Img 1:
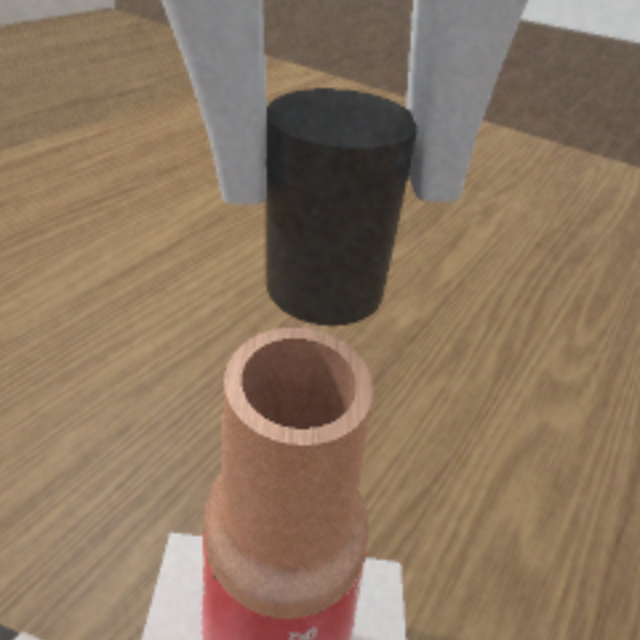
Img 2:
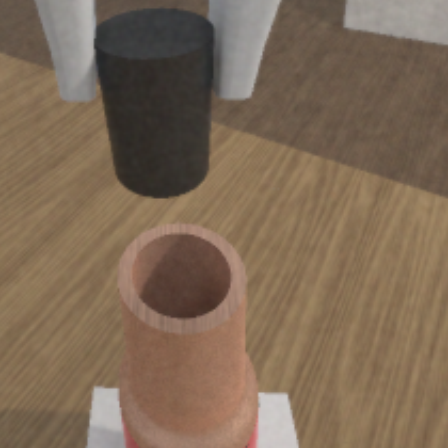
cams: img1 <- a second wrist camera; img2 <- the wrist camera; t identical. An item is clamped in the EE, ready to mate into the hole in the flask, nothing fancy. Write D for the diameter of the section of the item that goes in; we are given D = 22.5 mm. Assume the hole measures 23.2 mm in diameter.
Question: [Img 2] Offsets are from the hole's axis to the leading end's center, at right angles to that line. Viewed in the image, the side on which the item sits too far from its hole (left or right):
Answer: Left
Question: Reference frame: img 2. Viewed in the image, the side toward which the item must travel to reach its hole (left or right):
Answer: Right
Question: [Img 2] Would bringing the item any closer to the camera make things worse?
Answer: No
